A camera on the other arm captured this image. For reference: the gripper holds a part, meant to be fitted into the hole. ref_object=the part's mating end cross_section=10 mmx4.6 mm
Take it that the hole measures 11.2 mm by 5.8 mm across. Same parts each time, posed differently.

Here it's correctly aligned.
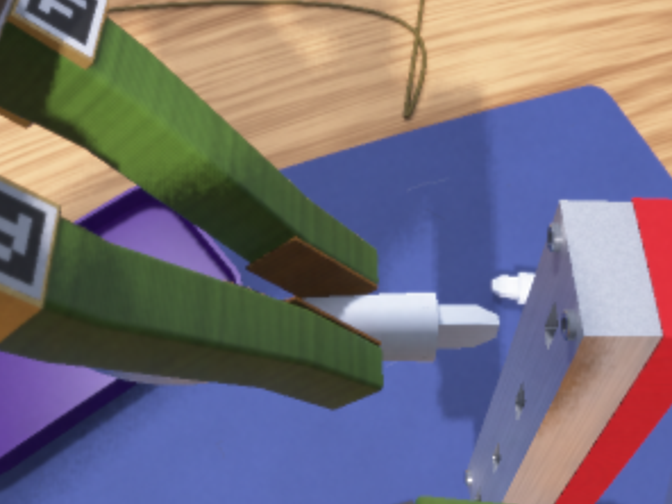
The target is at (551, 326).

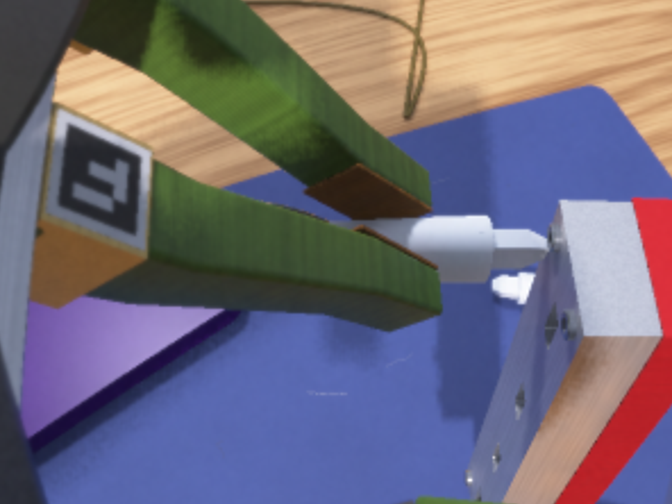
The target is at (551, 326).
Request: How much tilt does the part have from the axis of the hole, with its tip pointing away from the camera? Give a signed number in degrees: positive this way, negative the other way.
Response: 2.9
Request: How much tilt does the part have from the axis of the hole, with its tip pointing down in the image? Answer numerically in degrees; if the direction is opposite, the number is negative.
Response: -0.6
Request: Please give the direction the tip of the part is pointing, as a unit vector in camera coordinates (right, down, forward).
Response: [0.99, -0.04, 0.11]

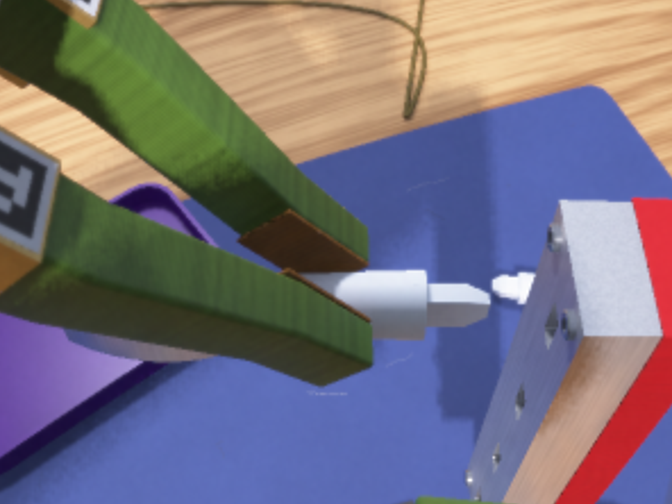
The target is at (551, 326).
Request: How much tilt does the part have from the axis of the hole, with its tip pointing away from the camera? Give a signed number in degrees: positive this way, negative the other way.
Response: -0.4
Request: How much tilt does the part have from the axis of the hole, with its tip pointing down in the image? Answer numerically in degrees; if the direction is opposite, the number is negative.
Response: 0.8
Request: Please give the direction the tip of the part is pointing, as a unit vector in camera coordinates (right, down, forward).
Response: [1.00, -0.01, 0.06]

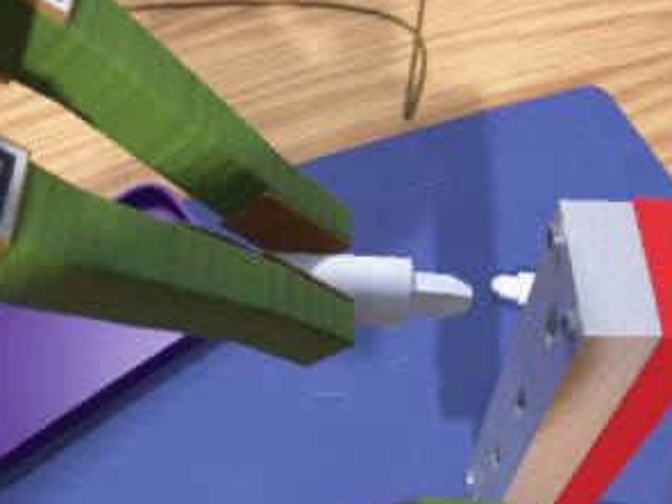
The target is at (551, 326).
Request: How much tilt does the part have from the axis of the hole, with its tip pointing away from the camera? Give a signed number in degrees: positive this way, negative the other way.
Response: 0.3
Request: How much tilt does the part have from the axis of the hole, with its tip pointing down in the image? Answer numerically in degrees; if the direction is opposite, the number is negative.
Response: 5.4
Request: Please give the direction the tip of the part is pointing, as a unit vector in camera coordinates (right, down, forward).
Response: [0.99, 0.07, 0.08]

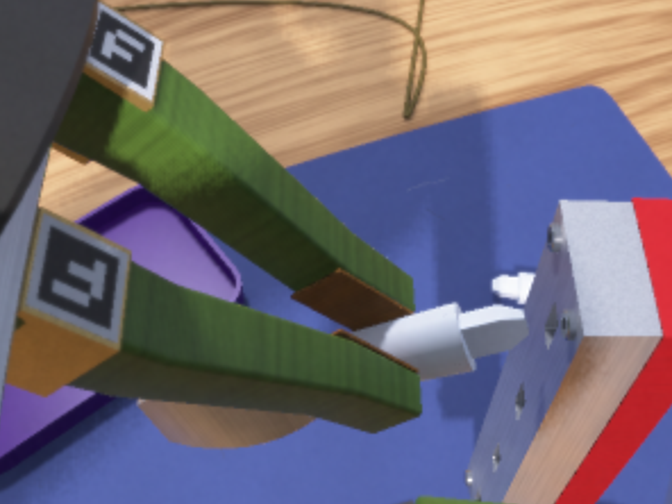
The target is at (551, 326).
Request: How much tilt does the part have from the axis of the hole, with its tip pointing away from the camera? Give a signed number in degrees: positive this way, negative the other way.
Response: -15.9
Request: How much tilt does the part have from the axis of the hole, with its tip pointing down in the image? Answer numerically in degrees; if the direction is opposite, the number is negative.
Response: -12.9
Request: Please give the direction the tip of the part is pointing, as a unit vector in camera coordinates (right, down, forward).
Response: [0.95, -0.22, -0.22]

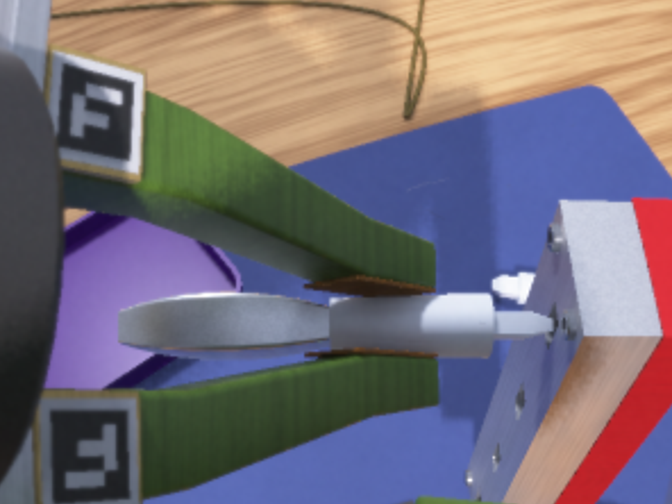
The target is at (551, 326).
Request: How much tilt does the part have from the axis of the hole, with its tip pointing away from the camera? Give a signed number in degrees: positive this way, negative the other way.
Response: -1.1
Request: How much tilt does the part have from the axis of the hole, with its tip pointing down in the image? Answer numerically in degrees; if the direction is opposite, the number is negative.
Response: 0.4
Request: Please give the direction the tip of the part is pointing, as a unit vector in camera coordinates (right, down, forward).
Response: [1.00, -0.01, 0.04]

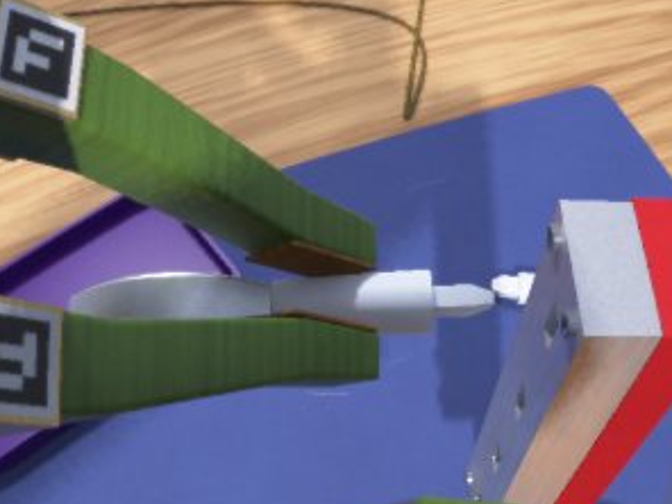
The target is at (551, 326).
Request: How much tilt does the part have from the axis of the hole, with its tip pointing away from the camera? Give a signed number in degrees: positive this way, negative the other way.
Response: -2.0
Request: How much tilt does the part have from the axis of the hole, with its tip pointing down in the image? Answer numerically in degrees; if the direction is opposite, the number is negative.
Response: -1.4
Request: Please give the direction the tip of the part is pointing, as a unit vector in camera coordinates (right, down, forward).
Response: [1.00, -0.04, 0.03]

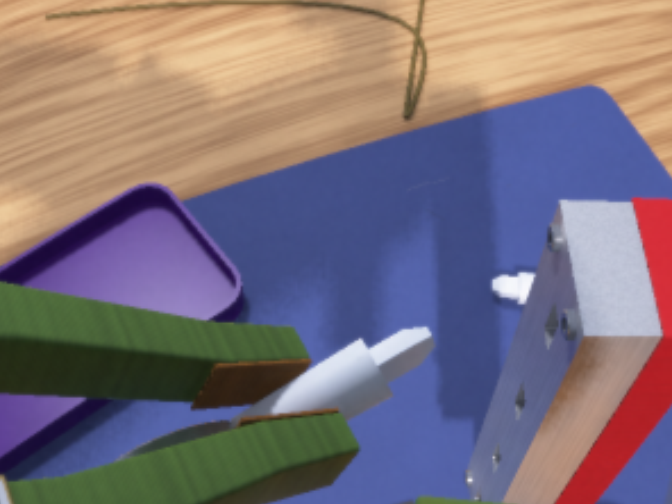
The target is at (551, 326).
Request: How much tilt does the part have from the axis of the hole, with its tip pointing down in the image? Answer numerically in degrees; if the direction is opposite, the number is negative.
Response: -28.9
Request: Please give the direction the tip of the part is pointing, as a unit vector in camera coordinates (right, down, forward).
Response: [0.87, -0.50, 0.02]
